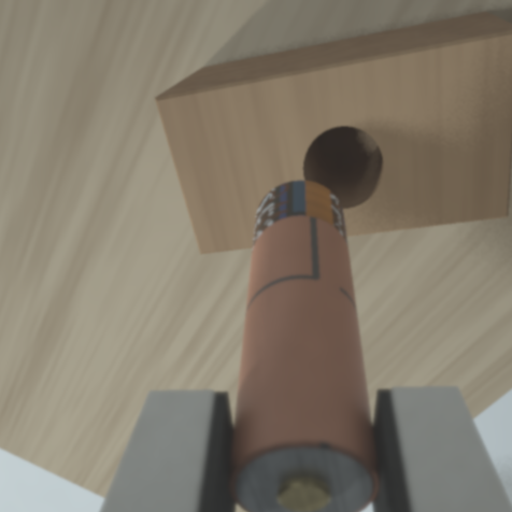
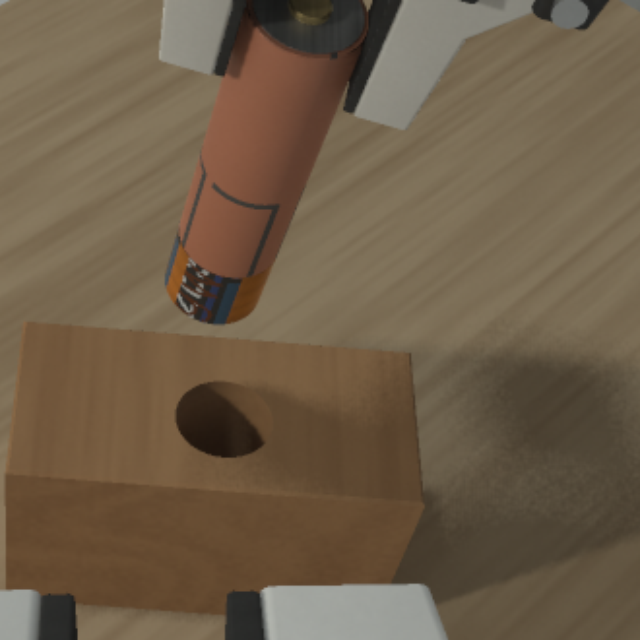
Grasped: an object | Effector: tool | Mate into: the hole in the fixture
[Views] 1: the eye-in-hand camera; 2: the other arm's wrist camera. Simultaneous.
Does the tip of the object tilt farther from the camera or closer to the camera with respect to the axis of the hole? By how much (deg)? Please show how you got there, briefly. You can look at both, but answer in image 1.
If it were straight, the object would be seen about 22° from end-on
It's seen about 28° from end-on
Its back end leans 28 - 22 = 6° farther from the camera, so its tip points closer to the camera
So: Closer, 6 deg

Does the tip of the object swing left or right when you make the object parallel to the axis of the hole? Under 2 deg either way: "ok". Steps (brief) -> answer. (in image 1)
Tip at (299, 222)
50 mm back along its center line: (302, 400)
If it were straight, that would be at (259, 365)
The difference has a component of 48.9 px right
At about 7.31 px/mm, that's 48.9 / 7.31 = 6.7 mm
Its back end leans asin(6.7 / 50) = 8° that way, so its tip points left
So: Right

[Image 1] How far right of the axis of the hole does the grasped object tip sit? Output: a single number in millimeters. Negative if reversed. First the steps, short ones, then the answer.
Tip at (299, 222), hole at (342, 169)
Gap along the axis ≈ 36.8 mm
Pushed straight in, it lands at (315, 168)
Its miss has a component of 27.4 px left
Scale that way ≈ 3.88 px/mm
Offset = 27.4 / 3.88 = 7.1 mm
So: -7.1

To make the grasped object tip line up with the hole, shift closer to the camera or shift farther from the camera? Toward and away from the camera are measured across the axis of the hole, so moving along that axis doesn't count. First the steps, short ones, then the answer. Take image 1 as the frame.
Image 1: tip at (299, 222), hole at (342, 169)
Image 2: tip at (212, 285), hole at (224, 418)
Let g be the gap along the axis, d the offset away from image 1's camera, and s the offset to the right in image 1
s ≈ -7.1 mm
In image 1 it looks 11.1 mm out along the axis: 0.28 g + 0.96 d + 0.08 s = 11.1
In image 2 it looks 23.9 mm out along the axis: 0.65 g - 0.75 d - 0.15 s = 23.9
Solving: g = 36.8 mm, d = 1.4 mm
So: Closer
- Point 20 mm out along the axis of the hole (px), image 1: (338, 196)
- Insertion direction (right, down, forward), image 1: [0.13, -0.62, 0.78]
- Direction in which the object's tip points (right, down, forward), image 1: [0.01, -0.71, 0.70]
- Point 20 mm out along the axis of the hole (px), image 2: (237, 354)
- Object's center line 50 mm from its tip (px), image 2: (281, 87)
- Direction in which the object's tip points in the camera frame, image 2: [-0.14, 0.40, 0.90]
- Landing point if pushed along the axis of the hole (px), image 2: (190, 411)

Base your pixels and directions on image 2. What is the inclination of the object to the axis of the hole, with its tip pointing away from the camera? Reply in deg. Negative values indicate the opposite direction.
7

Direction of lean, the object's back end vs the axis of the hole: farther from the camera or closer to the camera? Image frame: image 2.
Closer

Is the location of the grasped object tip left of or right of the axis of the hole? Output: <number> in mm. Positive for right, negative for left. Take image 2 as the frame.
-7.2

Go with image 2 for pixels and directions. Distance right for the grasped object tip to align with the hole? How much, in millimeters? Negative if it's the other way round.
7.2
